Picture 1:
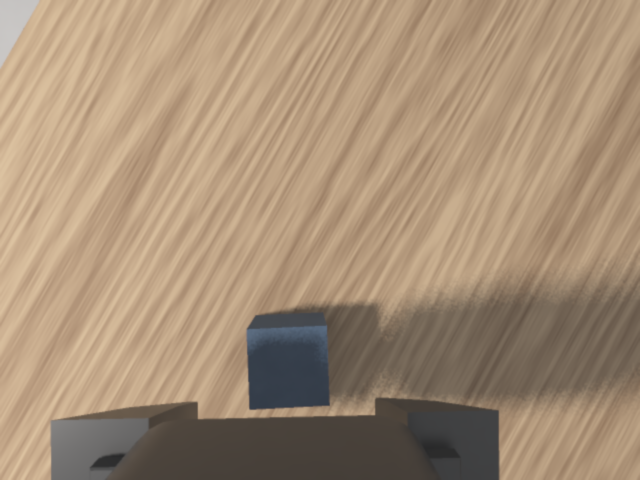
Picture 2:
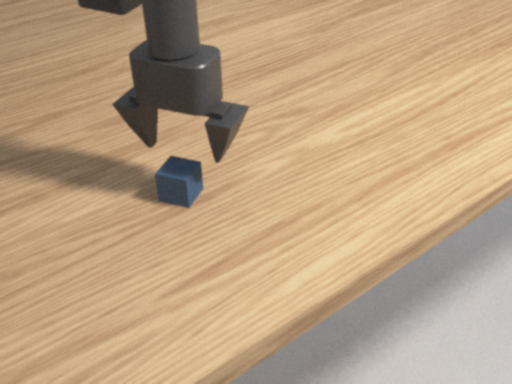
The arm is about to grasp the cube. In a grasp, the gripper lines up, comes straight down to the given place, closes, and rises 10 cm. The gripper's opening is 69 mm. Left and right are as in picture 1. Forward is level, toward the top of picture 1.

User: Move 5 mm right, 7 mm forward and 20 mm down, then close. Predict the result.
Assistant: It's held firmly, and lifts cleanly.

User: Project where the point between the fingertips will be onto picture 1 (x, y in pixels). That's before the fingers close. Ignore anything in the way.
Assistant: (299, 378)

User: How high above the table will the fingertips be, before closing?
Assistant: 21 mm

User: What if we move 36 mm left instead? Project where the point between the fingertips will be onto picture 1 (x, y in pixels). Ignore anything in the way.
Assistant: (194, 415)
